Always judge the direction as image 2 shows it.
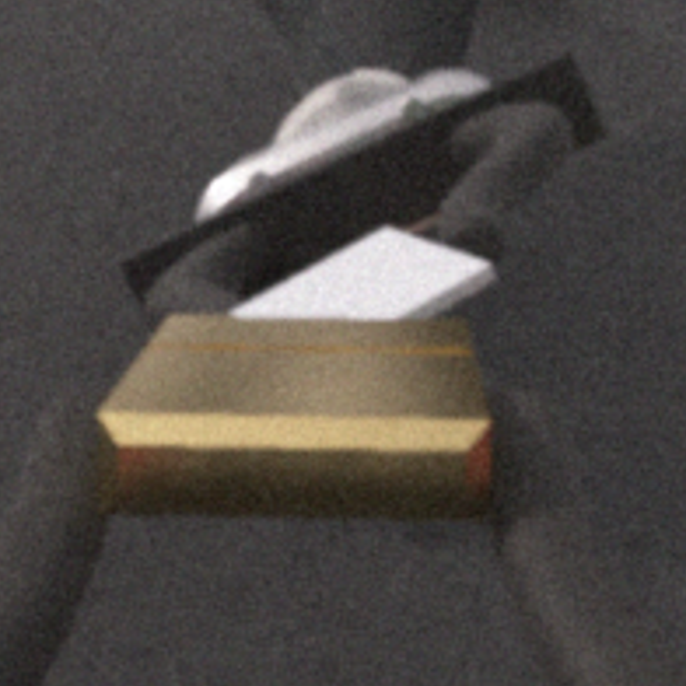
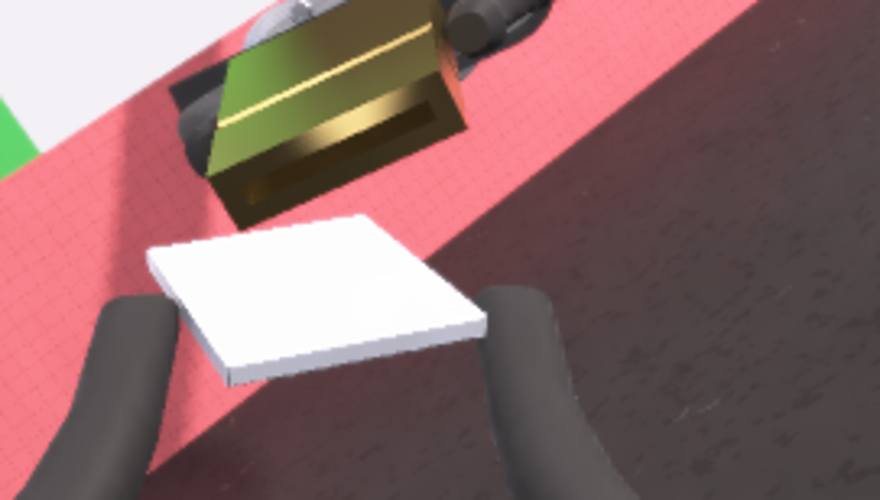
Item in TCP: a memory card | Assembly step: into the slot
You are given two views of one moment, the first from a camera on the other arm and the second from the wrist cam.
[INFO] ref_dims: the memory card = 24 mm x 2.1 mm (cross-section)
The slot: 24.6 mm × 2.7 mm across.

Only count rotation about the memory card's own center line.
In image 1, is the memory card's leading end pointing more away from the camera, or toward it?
Toward
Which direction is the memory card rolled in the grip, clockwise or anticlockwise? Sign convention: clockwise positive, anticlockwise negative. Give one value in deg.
-2
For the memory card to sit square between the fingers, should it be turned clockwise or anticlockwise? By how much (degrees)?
Clockwise, 2°
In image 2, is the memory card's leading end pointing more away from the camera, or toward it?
Away
